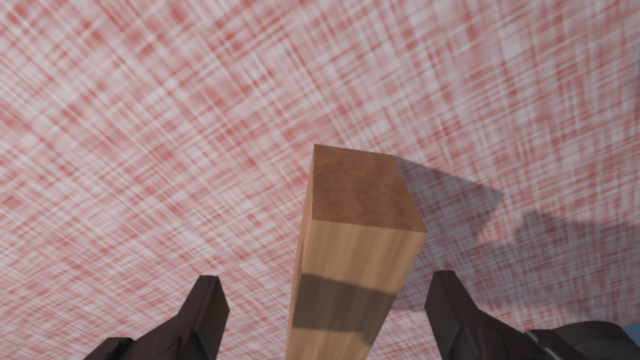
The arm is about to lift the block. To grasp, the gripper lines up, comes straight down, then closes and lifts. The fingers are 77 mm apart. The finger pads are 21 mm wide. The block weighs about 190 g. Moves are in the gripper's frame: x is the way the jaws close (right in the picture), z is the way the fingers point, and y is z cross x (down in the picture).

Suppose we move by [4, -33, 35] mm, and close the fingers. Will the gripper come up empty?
Yes.

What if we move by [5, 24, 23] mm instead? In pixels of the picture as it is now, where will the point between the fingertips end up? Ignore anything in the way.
[336, 280]

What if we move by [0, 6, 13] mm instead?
[325, 273]

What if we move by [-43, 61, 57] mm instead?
[261, 275]
